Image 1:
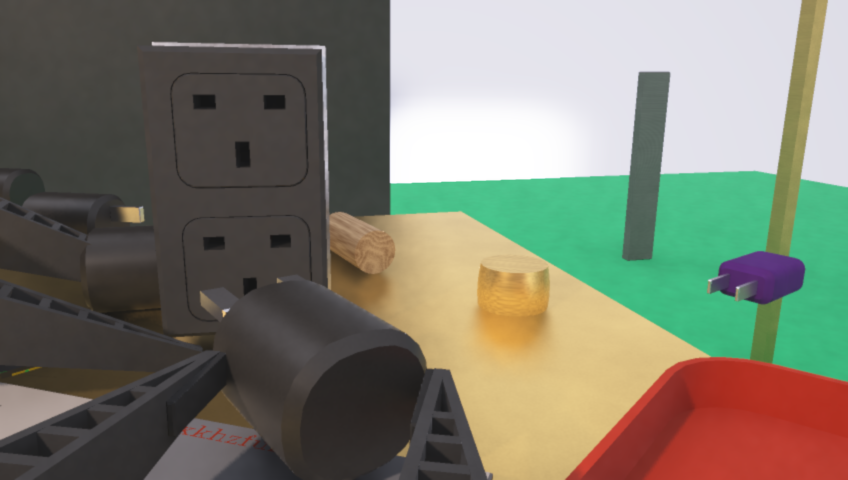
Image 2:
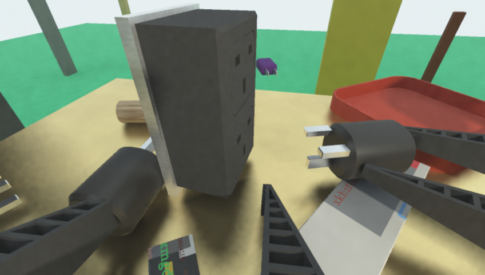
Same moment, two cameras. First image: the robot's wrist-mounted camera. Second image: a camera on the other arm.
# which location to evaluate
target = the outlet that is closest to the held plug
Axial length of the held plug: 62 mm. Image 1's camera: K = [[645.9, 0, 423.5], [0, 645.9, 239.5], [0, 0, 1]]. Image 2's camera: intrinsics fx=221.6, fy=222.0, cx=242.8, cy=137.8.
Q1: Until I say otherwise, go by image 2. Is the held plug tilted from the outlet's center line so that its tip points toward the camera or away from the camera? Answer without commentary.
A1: toward
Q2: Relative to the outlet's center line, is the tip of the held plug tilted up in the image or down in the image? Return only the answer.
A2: down
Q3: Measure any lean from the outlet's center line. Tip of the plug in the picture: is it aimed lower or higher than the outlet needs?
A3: lower
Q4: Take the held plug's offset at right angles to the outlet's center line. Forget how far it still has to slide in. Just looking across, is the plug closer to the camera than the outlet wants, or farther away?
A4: farther away
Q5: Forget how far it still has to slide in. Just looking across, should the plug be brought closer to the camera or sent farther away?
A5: closer
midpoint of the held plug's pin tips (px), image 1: (251, 320)
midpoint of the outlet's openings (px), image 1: (249, 268)
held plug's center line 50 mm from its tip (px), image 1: (339, 390)
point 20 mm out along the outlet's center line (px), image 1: (244, 286)
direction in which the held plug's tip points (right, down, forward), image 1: [-0.60, -0.22, 0.77]
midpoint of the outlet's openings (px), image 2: (244, 141)
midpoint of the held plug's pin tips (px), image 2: (308, 153)
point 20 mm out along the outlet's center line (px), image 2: (273, 146)
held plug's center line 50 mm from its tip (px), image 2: (379, 147)
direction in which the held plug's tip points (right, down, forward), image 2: [-0.99, 0.07, -0.14]
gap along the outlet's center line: 42.4 mm
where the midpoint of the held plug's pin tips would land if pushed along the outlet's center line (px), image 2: (245, 141)
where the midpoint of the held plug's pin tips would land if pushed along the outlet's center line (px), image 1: (259, 276)
